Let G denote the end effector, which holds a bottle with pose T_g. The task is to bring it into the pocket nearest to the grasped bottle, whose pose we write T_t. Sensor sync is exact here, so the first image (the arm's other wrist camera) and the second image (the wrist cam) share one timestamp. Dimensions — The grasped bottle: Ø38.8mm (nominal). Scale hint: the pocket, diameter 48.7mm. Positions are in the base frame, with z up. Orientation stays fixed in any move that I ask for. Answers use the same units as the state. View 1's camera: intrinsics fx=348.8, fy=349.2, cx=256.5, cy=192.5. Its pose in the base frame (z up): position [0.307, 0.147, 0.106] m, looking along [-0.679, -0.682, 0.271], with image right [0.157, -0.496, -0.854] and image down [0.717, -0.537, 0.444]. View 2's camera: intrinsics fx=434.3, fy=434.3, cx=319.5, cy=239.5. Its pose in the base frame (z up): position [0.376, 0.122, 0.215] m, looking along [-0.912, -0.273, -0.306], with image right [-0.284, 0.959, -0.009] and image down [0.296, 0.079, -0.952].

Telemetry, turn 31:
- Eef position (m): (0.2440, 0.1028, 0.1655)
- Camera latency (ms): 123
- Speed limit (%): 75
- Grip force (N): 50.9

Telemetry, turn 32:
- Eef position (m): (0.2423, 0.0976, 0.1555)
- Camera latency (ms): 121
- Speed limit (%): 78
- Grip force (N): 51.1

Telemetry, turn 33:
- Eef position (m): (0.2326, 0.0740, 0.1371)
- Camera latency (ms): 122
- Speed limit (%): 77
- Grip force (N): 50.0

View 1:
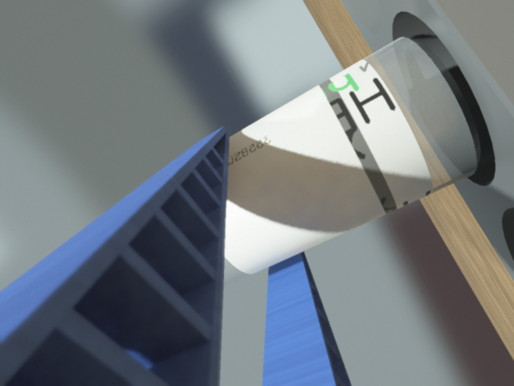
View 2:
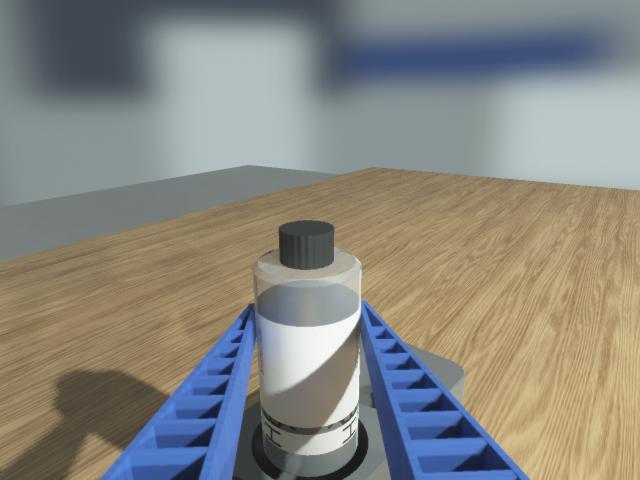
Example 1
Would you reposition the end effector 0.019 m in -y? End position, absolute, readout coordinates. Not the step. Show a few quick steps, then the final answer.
Now at (0.2326, 0.0740, 0.1371)
Move by (0.0000, -0.0190, 0.0000)
x: 0.2326 + 0.0000 = 0.2326
y: 0.0740 - 0.0190 = 0.0550
z: 0.1371 + 0.0000 = 0.1371
Final answer: (0.2326, 0.0550, 0.1371)
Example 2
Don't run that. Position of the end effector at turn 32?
(0.2423, 0.0976, 0.1555)
